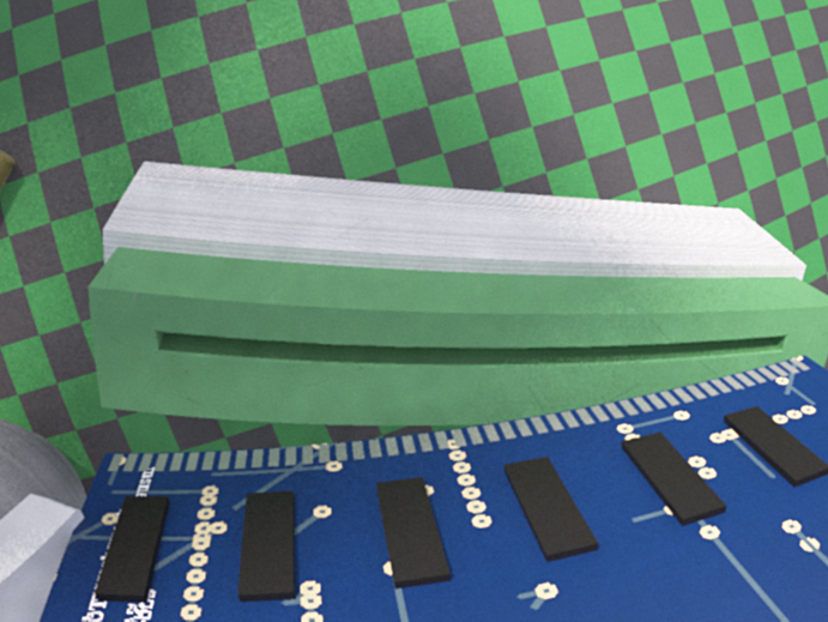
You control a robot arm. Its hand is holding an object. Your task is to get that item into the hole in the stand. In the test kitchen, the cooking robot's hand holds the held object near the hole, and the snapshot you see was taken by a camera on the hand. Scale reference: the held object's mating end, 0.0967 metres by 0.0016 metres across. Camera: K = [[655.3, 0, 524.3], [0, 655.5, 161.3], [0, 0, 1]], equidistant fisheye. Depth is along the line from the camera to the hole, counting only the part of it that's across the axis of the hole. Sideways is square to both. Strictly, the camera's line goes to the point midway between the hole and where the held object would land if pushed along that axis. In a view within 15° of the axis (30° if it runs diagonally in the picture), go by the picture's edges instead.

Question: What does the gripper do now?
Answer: Tilt the object's back end 3° further from the camera, pivoting on its leading end. Turn it 9° clockwise, as seen from its back end. Shift the object 7.7 mm to the right. Then push it straight in.
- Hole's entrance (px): (518, 357)
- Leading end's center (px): (489, 428)
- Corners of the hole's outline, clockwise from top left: (166, 333), (780, 337), (776, 350), (167, 351)
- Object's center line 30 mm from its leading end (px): (574, 602)
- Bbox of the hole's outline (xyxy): [166, 333, 780, 351]
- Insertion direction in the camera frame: [-0.31, -0.22, 0.93]
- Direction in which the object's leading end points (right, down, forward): [-0.29, -0.18, 0.94]
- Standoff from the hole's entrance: 11.4 mm
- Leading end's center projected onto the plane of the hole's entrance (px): (468, 381)
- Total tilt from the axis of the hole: 3°
